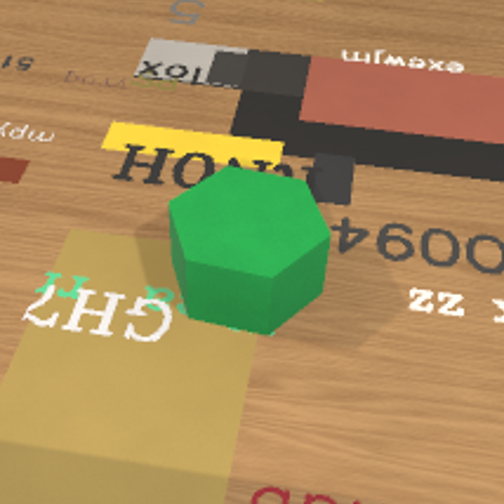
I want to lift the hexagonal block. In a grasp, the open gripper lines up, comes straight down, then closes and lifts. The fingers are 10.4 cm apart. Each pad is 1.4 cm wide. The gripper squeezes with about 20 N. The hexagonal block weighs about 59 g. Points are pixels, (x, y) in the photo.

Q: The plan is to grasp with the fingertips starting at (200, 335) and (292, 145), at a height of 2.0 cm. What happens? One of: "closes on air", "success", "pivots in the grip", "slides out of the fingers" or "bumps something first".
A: success
